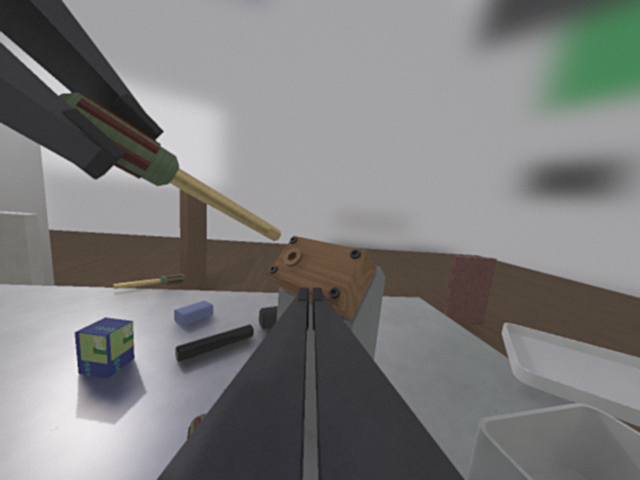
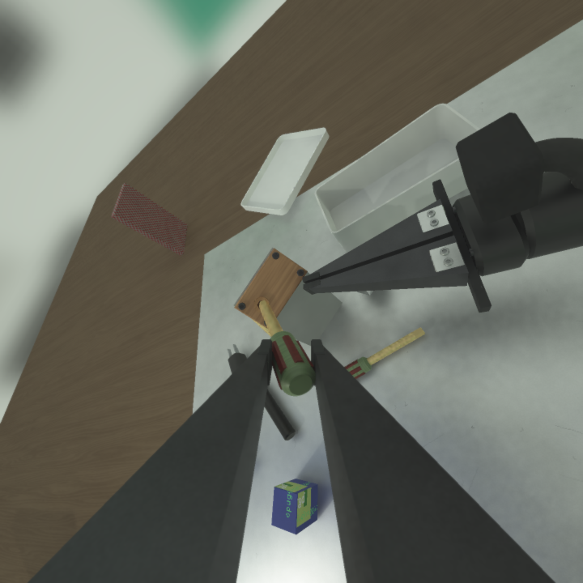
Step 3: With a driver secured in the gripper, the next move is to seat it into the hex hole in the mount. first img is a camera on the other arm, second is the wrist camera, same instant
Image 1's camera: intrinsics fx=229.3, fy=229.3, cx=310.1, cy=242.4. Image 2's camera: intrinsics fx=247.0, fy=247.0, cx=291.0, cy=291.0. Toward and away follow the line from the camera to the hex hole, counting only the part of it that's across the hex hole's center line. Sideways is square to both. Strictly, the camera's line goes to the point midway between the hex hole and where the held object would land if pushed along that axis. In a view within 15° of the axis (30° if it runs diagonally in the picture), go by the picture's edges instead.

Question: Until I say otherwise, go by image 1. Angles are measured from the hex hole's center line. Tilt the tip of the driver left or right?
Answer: Left

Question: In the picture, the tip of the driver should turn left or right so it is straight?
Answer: left

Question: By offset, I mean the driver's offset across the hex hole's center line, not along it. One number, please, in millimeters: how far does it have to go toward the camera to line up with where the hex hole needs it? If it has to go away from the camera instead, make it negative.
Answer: -3.2 mm

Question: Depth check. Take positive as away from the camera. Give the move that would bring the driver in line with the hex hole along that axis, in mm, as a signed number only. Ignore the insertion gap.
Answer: +3.2

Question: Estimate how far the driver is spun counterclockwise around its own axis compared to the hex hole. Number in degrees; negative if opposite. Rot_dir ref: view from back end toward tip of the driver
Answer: 22
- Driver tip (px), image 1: (277, 236)
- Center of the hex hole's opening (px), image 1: (292, 256)
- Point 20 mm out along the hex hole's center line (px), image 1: (277, 239)
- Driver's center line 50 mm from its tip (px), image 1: (207, 195)
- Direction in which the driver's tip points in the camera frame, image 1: [0.64, 0.41, 0.65]
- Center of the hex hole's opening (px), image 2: (261, 305)
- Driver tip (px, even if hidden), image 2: (263, 304)
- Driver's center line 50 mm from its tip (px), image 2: (275, 329)
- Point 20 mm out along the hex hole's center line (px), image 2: (261, 307)
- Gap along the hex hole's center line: 24.3 mm
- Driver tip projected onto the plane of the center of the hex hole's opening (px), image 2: (263, 301)
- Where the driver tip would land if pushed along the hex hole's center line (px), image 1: (295, 256)

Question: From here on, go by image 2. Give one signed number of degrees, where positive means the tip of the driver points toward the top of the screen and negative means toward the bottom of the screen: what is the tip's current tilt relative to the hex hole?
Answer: 13
